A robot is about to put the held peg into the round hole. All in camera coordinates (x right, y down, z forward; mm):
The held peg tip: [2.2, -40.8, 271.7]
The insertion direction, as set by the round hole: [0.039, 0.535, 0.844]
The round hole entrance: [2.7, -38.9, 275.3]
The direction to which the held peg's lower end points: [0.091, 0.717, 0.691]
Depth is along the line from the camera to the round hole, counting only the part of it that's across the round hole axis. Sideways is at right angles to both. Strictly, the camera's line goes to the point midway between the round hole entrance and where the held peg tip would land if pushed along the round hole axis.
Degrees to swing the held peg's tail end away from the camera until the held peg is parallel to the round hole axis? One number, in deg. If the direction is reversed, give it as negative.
-14
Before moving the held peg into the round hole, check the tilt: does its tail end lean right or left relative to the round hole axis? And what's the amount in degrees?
Left, 3 degrees
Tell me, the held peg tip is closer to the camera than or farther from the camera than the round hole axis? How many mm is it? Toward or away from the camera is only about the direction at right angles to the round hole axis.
Closer, 0.4 mm
